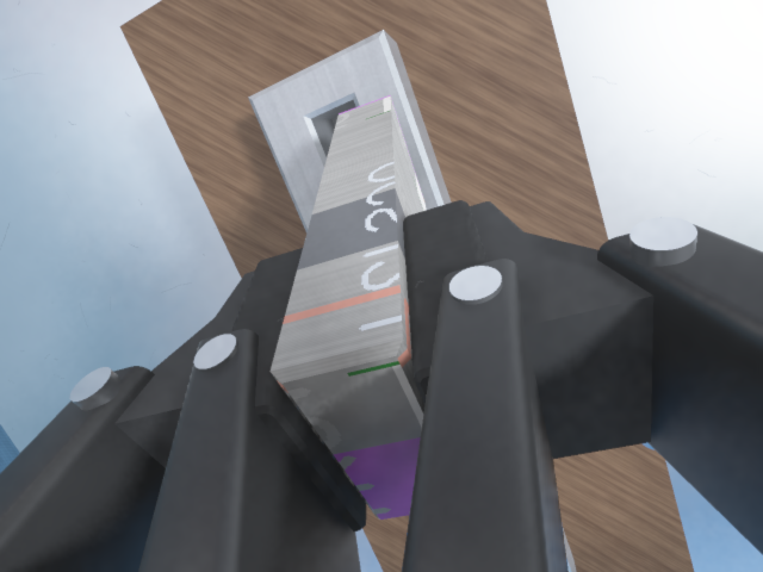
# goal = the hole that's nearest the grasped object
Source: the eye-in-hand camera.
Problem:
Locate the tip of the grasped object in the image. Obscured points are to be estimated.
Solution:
(384, 160)
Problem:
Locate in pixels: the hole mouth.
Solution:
(350, 161)
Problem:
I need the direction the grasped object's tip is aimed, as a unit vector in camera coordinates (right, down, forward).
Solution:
[0.01, -0.60, 0.80]
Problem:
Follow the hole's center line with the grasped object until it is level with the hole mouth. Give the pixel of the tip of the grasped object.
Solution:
(393, 156)
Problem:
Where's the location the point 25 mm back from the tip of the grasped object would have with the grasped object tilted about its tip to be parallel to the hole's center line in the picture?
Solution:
(359, 170)
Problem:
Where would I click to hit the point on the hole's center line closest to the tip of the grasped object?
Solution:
(337, 165)
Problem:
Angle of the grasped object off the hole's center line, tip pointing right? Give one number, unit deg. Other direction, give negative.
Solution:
-11
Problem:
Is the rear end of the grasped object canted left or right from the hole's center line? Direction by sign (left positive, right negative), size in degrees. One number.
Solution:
-11
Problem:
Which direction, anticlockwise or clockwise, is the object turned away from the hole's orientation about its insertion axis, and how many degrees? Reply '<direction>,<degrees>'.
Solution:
clockwise,4
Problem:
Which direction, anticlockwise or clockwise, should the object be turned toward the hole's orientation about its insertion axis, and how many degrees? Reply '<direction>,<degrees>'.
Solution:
anticlockwise,4
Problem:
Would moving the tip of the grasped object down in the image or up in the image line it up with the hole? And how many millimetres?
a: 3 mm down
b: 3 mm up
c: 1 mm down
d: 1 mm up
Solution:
c
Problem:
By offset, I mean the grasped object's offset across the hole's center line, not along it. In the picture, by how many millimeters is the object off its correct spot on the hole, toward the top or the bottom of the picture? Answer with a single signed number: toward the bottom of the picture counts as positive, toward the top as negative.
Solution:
-1 mm
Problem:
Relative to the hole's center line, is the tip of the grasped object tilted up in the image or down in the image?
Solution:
up
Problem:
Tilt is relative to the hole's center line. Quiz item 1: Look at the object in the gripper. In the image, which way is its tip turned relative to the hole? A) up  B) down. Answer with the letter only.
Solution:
A
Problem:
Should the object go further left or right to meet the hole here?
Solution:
left
